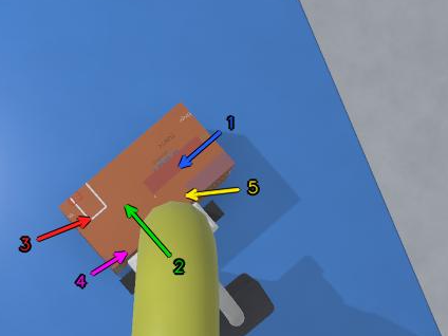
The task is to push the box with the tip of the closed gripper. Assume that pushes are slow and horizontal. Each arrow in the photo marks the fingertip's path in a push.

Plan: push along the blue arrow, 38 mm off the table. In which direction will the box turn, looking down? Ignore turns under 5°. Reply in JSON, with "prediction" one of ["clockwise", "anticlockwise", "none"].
{"prediction": "none"}
